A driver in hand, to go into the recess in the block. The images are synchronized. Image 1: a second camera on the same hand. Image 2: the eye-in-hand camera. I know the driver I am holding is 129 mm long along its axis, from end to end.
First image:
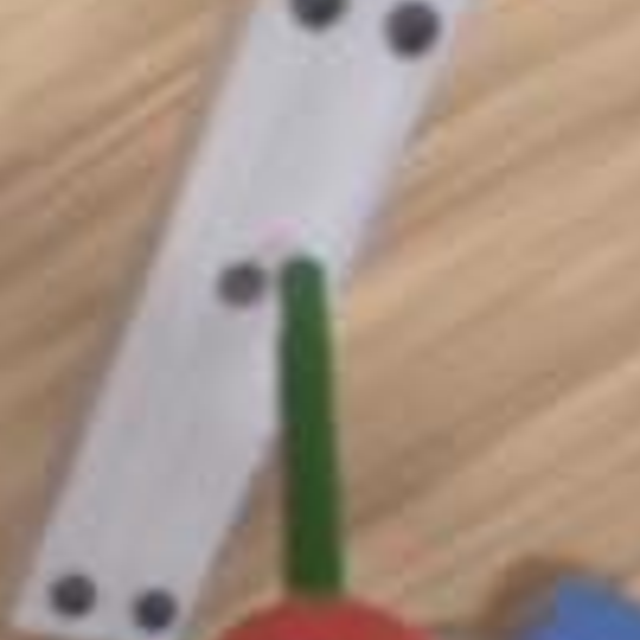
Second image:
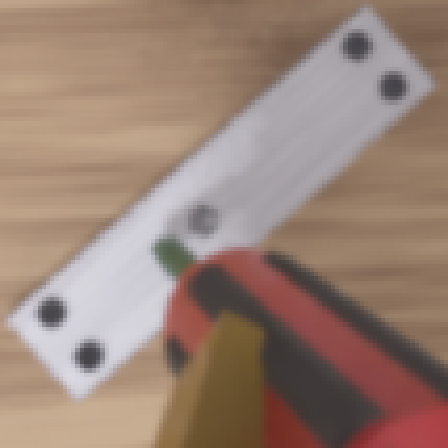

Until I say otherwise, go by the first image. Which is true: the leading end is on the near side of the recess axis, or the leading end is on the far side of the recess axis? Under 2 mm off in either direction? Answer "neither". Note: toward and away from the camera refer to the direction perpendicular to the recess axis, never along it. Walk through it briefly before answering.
Leading end at (301, 276), recess at (242, 286)
Gap along the axis ≈ 8.4 mm
Pushed straight in, it lands at (278, 213)
Its miss has a component of 55.1 px to the near side
Scale that way ≈ 10.7 px/mm
Offset = 55.1 / 10.7 = 5.1 mm
Answer: near side

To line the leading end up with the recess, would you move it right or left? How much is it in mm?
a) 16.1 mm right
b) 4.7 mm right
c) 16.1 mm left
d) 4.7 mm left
d

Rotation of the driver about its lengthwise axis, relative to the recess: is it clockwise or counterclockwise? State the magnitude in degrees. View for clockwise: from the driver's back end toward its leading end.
Hard to tell from this view: probably between 0° and 31° counterclockwise. I'd look again from closer, or from another side.

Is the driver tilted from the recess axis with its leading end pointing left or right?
right

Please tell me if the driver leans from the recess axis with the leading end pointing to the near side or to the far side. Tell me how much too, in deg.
far side, 9°

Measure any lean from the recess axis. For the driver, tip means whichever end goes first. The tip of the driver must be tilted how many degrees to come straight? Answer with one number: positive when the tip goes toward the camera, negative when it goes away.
+9°
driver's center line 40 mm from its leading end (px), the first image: (313, 573)
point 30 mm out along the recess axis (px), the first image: (323, 523)
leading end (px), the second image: (166, 249)
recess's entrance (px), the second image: (203, 221)
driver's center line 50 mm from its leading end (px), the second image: (232, 316)
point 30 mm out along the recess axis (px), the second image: (213, 207)
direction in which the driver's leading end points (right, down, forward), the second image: [-0.23, -0.07, 0.97]
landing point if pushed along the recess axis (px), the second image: (165, 251)

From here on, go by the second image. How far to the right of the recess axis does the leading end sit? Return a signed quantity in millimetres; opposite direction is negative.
-5.4

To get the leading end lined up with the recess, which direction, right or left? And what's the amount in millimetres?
right, 5.4 mm
